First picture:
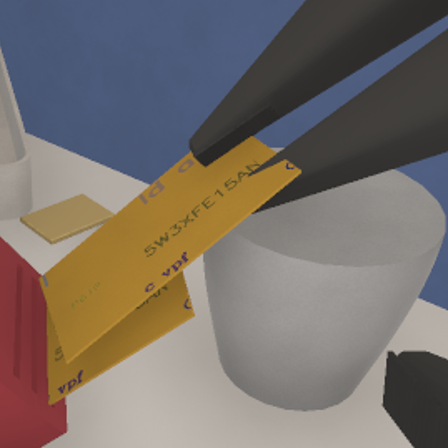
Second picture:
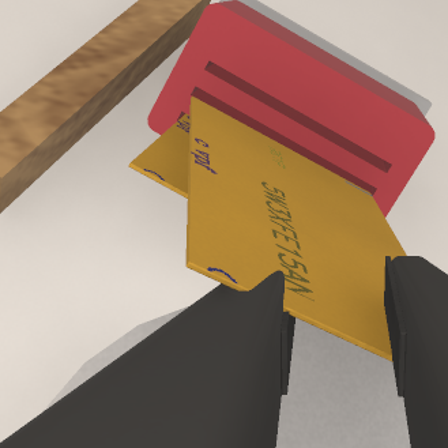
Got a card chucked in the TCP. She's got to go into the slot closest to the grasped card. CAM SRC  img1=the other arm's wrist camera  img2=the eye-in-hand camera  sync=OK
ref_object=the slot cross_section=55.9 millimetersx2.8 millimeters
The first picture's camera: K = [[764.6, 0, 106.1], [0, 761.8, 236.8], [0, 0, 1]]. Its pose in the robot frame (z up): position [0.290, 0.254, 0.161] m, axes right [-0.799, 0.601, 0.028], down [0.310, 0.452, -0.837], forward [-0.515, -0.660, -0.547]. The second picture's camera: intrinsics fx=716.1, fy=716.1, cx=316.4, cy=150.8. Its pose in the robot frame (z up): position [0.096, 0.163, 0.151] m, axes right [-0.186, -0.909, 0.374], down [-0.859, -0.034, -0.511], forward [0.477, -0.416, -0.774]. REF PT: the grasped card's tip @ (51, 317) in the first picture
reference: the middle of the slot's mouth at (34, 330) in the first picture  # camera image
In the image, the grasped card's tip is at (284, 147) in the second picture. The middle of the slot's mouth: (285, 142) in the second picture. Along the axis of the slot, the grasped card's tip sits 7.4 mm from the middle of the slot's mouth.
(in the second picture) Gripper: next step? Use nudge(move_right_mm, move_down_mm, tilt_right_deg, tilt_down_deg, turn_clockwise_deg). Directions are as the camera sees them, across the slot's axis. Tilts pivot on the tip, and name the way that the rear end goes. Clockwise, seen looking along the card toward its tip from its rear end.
nudge(-0.3, 0.2, -10, -6, -2)
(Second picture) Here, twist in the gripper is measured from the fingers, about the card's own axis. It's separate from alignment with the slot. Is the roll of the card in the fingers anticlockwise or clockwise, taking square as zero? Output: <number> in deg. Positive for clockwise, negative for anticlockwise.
32
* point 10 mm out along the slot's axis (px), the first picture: (58, 314)
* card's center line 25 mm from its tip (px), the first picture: (111, 267)
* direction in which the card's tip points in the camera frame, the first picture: [-0.76, 0.64, 0.10]
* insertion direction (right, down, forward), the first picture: [-0.79, 0.54, 0.28]
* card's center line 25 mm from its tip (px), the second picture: (297, 184)
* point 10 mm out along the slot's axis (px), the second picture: (282, 150)
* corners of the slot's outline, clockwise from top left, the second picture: (195, 85), (377, 188), (372, 197), (190, 95)
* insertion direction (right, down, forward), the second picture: [0.02, -0.23, 0.97]
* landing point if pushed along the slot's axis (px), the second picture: (286, 141)
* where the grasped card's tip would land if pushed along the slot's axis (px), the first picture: (33, 329)
